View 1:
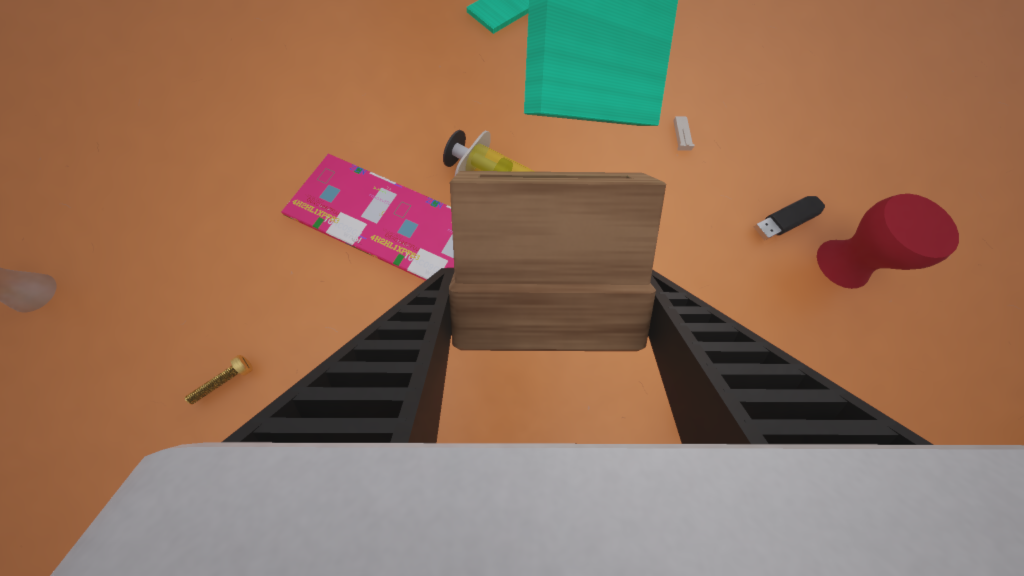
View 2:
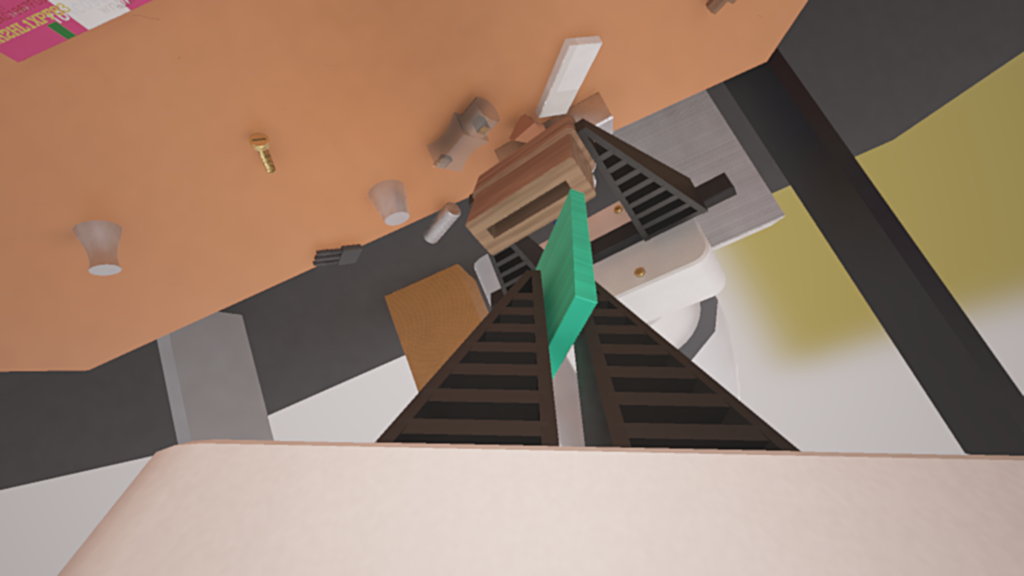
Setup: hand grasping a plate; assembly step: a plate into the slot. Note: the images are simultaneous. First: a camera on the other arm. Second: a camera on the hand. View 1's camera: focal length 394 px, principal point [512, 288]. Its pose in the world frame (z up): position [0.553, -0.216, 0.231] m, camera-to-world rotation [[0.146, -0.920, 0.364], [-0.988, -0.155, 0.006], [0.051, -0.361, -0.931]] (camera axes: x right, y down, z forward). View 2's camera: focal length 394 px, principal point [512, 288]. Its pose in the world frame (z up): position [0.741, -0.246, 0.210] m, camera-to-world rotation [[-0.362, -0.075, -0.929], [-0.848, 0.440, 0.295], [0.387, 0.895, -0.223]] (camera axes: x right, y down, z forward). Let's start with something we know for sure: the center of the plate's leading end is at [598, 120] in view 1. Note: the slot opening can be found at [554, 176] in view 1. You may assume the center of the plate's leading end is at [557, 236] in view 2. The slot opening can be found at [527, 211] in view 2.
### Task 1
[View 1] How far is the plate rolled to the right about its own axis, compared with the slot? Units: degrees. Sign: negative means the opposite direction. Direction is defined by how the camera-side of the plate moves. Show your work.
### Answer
Across its tip, its midline runs from [589, 121] to [607, 120]
Matched to the slot, that would run from [595, 121] to [600, 120]
So it's rolled about 36° to the right
So: 36
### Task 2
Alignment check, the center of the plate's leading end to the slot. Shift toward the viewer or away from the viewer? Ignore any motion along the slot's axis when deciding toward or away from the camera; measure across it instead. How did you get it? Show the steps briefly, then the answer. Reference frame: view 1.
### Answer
View 1: tip at [598, 120], slot at [554, 176]
View 2: tip at [557, 236], slot at [527, 211]
Let g be the gap along the axis, d the offset away from view 1's camera, and s the offset to the right in view 1
s ≈ 8.3 mm
In view 1 it looks 10.8 mm out along the axis: 0.99 g + 0.14 d - 0.01 s = 10.8
In view 2 it looks 7.1 mm out along the axis: 0.48 g - 0.74 d - 0.47 s = 7.1
Solving: g = 12.0 mm, d = -7.1 mm
So: away
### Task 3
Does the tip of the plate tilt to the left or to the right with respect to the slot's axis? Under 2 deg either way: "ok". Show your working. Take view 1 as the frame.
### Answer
Tip at [598, 120]
10 mm back along its center line: [604, 63]
If it were straight, that would be at [603, 63]
The difference has a component of 1.1 px to the right
At about 5.39 px/mm, that's 1.1 / 5.39 = 0.2 mm
Its back end leans asin(0.2 / 10) = 1° that way, so its tip points to the left
So: ok
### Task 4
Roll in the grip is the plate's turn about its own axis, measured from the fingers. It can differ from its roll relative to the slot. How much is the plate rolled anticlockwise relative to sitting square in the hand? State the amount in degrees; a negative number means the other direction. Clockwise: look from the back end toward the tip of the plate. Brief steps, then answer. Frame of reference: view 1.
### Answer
Across its tip, its midline runs from [589, 121] to [607, 120]
Square in the fingers, that would run from [587, 120] to [609, 120]
So it's rolled about 17° clockwise
So: -17
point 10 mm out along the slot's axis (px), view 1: [557, 129]
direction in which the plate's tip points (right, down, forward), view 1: [-0.04, 0.94, 0.34]
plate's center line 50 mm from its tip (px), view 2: [555, 338]
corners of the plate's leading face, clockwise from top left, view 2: [570, 188], [584, 193], [545, 277], [533, 273]
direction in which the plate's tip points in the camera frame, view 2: [0.10, -0.58, 0.81]
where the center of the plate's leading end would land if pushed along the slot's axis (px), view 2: [557, 218]
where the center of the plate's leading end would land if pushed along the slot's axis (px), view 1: [592, 182]
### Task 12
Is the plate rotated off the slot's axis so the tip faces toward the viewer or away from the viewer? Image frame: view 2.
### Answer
away
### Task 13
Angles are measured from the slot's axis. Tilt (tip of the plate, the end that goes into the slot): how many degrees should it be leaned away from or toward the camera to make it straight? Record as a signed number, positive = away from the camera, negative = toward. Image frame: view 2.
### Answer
-4°
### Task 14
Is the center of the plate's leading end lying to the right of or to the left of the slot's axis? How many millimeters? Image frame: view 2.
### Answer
right, 10.7 mm
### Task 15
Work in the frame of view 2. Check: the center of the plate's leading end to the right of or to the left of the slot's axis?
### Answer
right
